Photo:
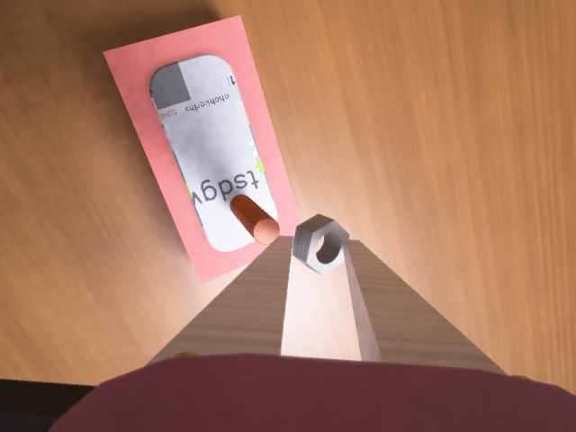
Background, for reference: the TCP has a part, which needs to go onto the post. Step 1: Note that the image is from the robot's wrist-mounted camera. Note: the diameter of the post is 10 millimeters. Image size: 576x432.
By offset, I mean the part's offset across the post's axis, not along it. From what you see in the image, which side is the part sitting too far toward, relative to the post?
The right
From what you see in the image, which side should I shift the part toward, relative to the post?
The left
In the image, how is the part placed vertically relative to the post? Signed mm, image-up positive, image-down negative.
-1.7 mm
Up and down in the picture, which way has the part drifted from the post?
Down
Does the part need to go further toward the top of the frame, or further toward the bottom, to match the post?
Further toward the top
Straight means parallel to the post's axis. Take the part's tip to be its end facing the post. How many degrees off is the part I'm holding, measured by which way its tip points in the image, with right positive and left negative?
-15°
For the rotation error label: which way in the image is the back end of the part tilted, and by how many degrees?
Right, 15°
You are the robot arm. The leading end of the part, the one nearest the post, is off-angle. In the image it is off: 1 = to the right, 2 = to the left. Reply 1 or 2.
2
